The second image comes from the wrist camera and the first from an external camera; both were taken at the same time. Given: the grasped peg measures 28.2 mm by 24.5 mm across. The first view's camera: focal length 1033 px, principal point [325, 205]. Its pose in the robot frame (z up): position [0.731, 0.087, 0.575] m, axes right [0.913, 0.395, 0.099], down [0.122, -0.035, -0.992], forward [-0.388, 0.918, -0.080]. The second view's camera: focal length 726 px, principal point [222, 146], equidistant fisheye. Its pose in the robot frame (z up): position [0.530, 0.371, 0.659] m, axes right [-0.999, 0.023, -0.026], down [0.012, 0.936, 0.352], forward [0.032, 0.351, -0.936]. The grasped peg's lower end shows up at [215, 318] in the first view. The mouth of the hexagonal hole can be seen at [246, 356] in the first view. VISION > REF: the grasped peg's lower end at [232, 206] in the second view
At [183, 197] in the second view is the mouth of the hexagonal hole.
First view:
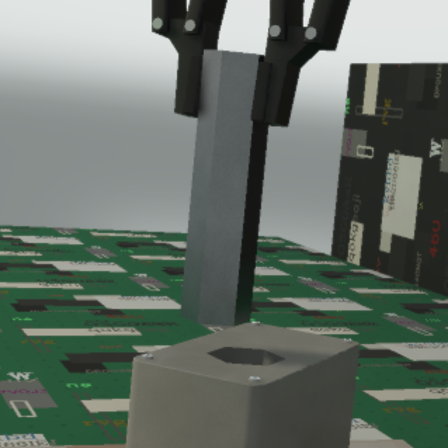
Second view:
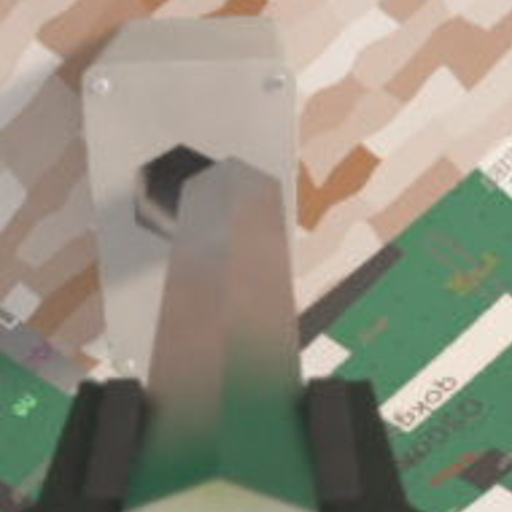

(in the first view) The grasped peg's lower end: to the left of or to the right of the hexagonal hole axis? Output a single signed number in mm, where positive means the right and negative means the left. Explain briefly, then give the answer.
Leading end at [215, 318], hexagonal hole at [246, 356]
Gap along the axis ≈ 13.4 mm
Pushed straight in, it lands at [212, 351]
Its miss has a component of 34.2 px to the left
Scale that way ≈ 2.49 px/mm
Offset = 34.2 / 2.49 = 13.7 mm
Answer: -13.7

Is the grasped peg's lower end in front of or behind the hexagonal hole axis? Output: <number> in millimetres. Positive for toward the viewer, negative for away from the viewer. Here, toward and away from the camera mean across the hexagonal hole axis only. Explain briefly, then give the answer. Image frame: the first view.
The first view: leading end at [215, 318], hexagonal hole at [246, 356]
The second view: leading end at [232, 206], hexagonal hole at [183, 197]
Let g be the gap along the axis, d the offset away from the first view's camera, and s the offset to the right in the first view
s ≈ -13.7 mm
In the first view it looks 13.7 mm out along the axis: 0.97 g + 0.23 d = 13.7
In the second view it looks 12.6 mm across the axis (right is positive): 0.63 d - 0.77 s = 12.6
Solving: g = 13.4 mm, d = 3.3 mm
Answer: -3.3
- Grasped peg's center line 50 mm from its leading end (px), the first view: [226, 195]
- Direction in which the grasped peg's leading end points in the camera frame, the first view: [-0.10, 0.99, 0.08]
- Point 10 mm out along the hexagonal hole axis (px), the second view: [180, 213]
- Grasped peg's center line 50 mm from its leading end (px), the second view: [229, 316]
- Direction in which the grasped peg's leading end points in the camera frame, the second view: [0.03, -0.35, 0.94]
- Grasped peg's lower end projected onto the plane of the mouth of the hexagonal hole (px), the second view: [233, 185]

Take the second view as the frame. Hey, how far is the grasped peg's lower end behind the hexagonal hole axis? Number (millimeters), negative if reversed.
-5.3

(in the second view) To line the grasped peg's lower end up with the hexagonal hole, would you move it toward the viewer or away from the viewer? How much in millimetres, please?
Away, 5.3 mm
